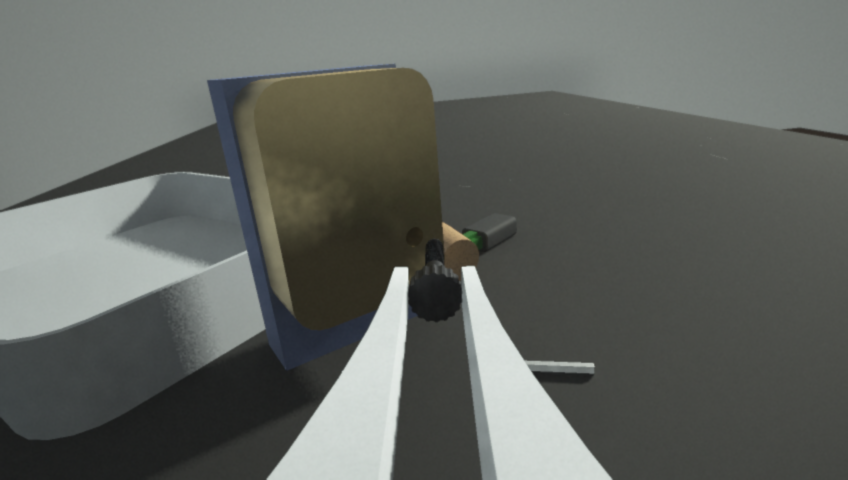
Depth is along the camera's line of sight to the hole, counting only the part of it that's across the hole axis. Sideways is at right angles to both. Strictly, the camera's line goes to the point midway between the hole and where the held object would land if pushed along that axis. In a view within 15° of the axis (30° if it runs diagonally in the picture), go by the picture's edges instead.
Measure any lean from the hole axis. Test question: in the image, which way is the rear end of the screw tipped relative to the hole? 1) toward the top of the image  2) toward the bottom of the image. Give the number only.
2
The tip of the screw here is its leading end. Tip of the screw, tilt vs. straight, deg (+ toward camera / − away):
-30°
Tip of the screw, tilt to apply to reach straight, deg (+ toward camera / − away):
30°
